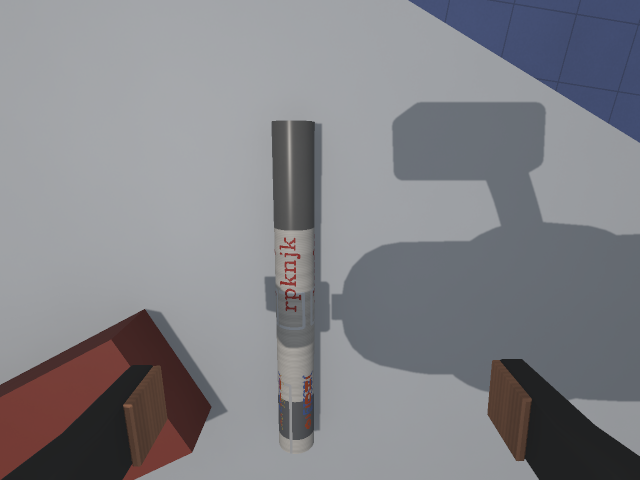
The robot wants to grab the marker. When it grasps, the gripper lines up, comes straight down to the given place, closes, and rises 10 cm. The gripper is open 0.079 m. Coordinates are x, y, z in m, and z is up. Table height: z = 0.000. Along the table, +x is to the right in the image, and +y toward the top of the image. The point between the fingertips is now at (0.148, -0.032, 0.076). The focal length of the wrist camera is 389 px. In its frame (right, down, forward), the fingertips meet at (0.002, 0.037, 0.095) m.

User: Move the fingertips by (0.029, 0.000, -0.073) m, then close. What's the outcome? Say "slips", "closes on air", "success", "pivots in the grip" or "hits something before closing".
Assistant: hits something before closing

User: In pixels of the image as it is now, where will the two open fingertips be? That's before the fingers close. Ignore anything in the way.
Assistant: (300, 288) and (486, 284)

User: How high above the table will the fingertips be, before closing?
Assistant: 0.004 m

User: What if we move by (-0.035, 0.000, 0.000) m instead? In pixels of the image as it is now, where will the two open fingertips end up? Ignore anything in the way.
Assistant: (21, 391) and (343, 386)
